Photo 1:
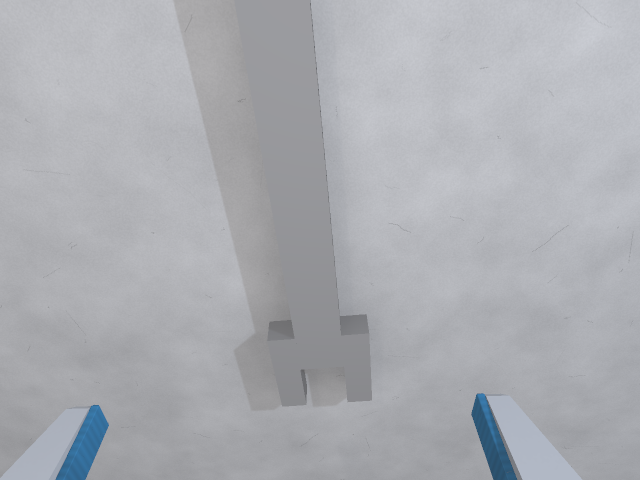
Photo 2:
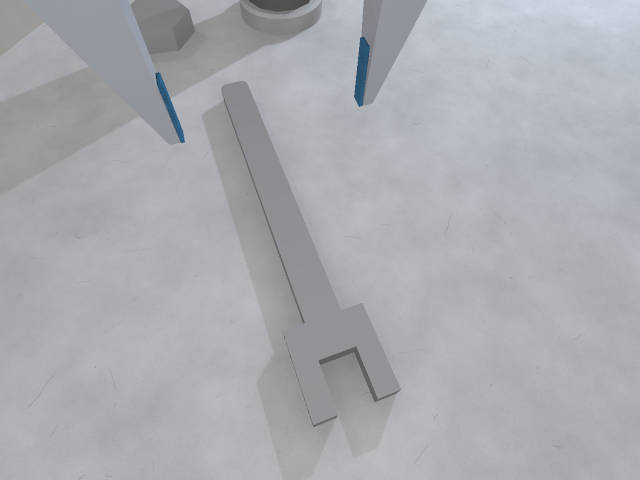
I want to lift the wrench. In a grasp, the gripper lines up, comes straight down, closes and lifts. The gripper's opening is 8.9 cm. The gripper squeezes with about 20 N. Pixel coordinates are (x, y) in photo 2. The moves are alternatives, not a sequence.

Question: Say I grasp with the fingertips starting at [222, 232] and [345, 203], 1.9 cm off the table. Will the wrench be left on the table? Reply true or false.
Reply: true

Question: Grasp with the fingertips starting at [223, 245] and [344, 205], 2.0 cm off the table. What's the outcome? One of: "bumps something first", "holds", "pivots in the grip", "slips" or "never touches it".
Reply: never touches it

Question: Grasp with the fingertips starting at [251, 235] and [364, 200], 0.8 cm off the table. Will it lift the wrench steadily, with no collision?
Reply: Yes.

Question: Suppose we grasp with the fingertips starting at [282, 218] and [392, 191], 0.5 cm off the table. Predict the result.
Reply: A finger hits the wrench on the way in.

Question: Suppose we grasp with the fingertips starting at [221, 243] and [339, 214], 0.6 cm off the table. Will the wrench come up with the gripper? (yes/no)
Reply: yes

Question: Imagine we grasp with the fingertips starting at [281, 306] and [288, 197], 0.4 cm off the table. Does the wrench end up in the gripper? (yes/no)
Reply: no

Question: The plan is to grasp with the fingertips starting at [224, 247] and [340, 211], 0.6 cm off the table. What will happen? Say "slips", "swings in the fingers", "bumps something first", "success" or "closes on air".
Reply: success

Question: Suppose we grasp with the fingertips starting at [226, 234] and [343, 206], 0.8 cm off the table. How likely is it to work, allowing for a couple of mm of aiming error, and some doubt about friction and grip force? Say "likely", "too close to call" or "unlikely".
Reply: likely

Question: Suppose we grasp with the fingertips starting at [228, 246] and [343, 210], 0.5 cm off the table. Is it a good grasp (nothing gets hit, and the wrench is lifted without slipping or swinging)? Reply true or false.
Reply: true

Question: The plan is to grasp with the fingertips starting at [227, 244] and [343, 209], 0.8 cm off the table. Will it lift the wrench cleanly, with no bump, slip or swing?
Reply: Yes.
